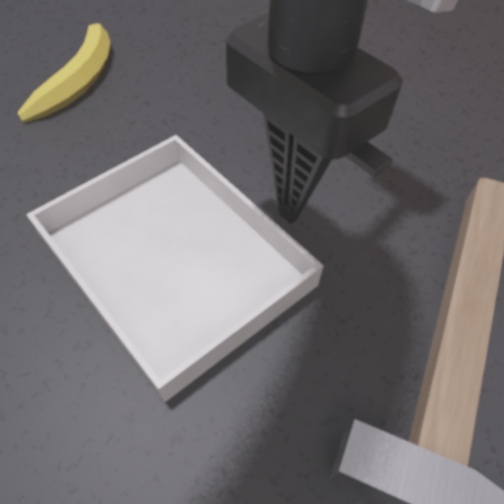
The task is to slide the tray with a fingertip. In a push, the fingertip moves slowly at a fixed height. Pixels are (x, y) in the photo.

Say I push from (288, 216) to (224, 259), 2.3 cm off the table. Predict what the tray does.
It slides, and turns clockwise by about 15° (seen from above).
